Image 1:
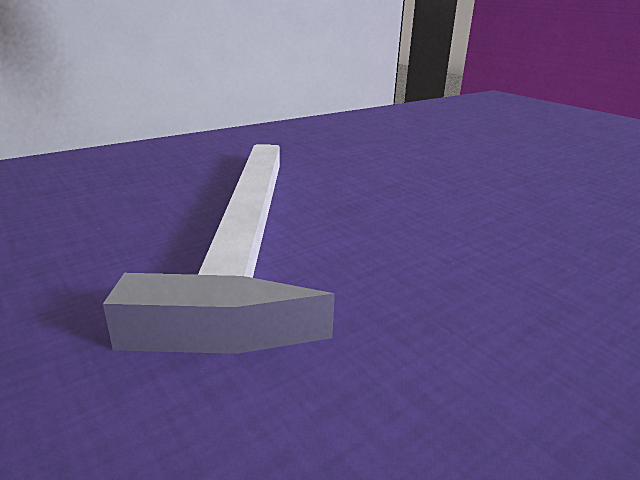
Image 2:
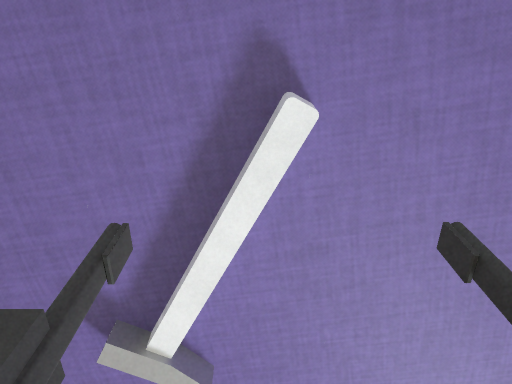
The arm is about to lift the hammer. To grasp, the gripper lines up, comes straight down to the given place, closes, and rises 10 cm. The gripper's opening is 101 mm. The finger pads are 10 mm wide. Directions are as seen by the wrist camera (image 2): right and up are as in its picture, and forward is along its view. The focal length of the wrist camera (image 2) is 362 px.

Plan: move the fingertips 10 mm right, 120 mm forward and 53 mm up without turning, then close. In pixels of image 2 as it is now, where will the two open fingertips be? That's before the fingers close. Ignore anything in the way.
[208, 133] and [362, 132]

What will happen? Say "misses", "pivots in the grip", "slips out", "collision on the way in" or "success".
pivots in the grip

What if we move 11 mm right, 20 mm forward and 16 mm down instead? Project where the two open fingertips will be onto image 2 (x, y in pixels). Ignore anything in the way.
[179, 272] and [443, 271]

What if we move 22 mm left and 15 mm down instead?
[65, 281] and [373, 280]

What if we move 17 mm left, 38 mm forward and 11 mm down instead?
[123, 249] and [356, 249]

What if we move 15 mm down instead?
[131, 281] and [438, 280]

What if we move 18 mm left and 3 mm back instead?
[73, 236] and [388, 235]

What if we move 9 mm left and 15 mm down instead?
[102, 281] and [410, 280]

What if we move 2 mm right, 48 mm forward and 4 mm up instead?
[171, 215] and [390, 214]

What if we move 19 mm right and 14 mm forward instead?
[197, 231] and [472, 230]
